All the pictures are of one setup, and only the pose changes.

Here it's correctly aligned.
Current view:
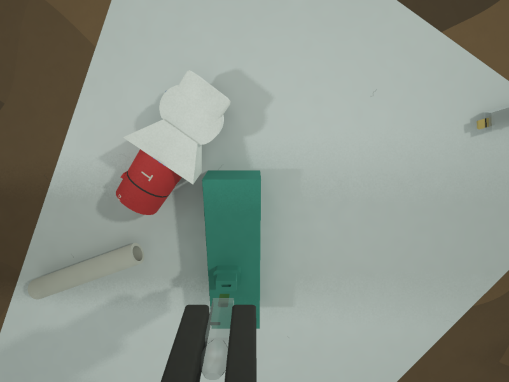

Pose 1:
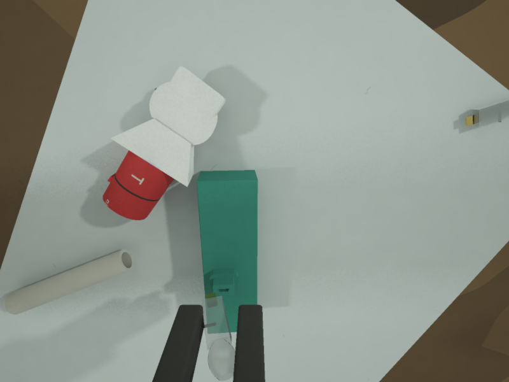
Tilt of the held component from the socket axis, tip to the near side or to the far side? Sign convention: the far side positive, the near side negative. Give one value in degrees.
-1

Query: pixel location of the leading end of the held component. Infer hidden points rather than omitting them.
[210, 294]

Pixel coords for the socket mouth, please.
[223, 290]

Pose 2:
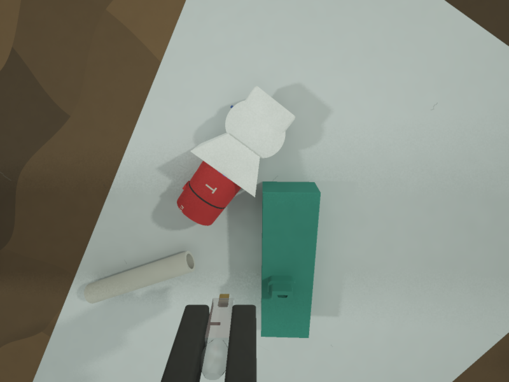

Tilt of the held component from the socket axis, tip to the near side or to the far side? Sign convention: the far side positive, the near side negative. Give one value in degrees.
0

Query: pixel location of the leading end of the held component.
[224, 294]

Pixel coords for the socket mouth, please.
[282, 296]

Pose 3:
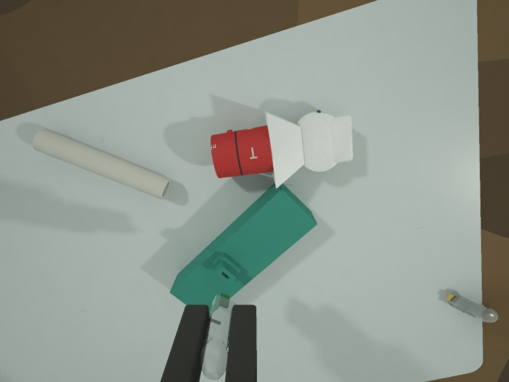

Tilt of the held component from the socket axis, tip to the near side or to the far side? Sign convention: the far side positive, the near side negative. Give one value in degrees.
1

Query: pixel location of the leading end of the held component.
[225, 294]

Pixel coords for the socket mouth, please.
[225, 275]

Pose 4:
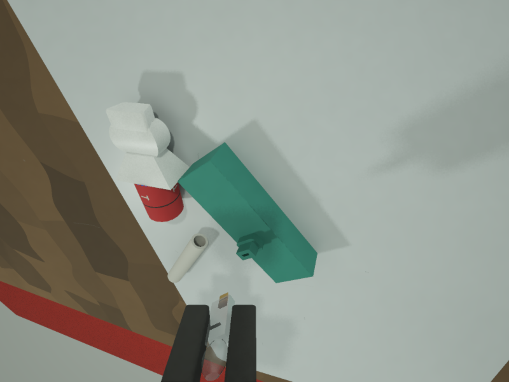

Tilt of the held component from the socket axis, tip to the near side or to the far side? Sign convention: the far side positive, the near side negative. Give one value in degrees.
26

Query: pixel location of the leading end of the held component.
[224, 294]

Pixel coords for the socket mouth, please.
[245, 255]

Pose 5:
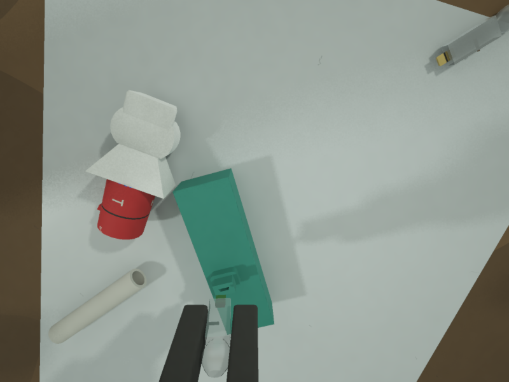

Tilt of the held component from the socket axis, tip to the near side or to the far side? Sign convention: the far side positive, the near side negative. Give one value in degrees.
2

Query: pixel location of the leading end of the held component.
[220, 295]

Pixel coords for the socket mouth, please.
[224, 289]

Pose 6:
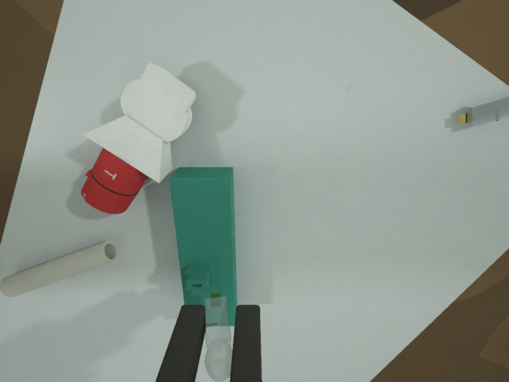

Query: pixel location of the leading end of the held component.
[215, 293]

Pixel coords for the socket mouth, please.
[196, 285]
